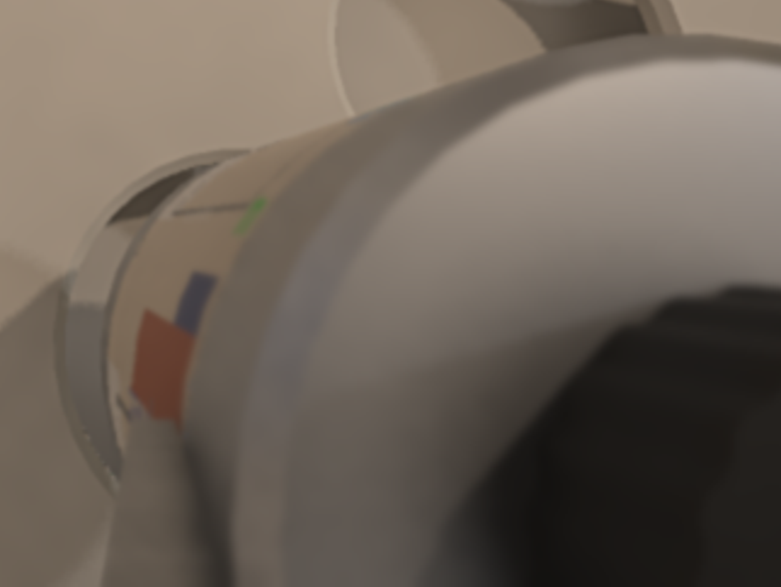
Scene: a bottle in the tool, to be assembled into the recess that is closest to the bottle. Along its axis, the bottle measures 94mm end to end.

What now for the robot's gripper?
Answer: It's lined up and straight, so slide it straight in.
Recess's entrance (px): (249, 346)
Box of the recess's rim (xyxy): [66, 162, 434, 552]
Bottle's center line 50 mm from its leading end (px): (490, 439)
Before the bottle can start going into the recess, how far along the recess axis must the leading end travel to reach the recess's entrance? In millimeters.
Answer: Hard to tell when looking along the axis: roughly 24 to 42 mm. A look from the side would help.
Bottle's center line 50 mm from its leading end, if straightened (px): (487, 424)
